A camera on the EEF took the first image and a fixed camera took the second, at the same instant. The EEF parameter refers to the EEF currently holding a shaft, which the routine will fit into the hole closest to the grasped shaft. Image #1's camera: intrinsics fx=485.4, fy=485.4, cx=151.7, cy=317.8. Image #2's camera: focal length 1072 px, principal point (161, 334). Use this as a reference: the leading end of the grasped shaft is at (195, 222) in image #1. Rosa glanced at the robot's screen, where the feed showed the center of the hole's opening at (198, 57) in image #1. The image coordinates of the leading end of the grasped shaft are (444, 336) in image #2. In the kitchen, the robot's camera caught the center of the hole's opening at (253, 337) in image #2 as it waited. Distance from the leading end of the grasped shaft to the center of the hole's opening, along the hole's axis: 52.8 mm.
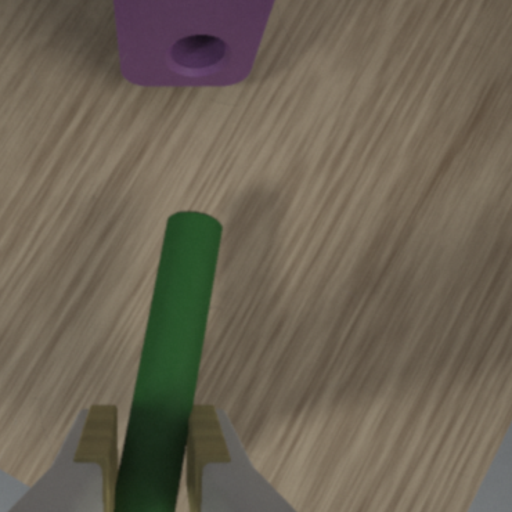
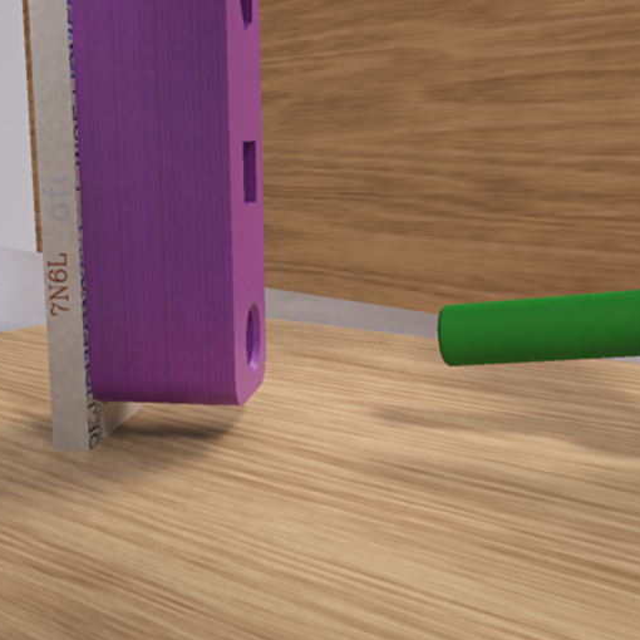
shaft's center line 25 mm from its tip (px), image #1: (180, 302)
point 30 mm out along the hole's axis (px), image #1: (198, 150)
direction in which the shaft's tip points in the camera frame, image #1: [0.18, -0.96, 0.21]
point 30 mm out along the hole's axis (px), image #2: (359, 339)
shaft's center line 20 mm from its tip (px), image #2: (521, 330)
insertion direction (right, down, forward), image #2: [-0.96, -0.02, 0.29]
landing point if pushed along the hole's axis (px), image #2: (252, 332)
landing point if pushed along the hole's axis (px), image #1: (193, 53)

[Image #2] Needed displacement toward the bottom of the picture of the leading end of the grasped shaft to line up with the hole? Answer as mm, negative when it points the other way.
1.3

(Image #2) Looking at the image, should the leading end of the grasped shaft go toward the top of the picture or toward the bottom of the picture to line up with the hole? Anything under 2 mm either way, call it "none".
none

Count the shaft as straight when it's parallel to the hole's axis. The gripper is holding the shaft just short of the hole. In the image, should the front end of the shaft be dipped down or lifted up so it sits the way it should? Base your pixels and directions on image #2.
up

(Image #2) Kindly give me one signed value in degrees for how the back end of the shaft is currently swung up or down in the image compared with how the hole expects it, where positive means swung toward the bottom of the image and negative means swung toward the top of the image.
-4.8°

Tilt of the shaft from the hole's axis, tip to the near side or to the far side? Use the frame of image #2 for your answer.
far side

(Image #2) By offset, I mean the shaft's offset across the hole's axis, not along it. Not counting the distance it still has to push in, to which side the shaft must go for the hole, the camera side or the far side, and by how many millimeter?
To the far side, 1.7 mm.

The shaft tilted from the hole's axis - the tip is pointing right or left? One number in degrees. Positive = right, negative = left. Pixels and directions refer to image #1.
10.0

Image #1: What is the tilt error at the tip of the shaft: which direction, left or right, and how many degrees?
Right, 10.0°

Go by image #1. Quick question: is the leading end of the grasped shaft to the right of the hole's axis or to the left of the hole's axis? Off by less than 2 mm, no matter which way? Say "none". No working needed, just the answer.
none
